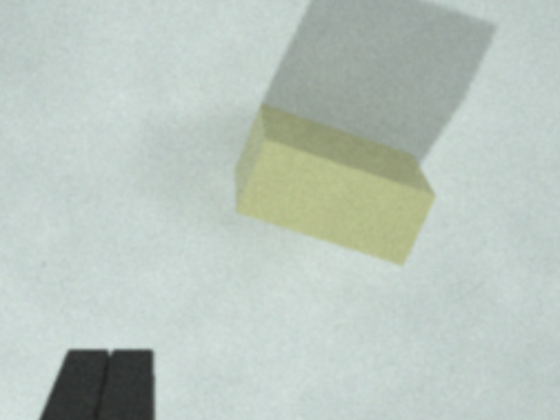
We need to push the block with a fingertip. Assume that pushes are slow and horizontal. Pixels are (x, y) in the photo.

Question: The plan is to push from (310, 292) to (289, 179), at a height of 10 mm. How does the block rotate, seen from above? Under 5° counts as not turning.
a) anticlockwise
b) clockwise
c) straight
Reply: b
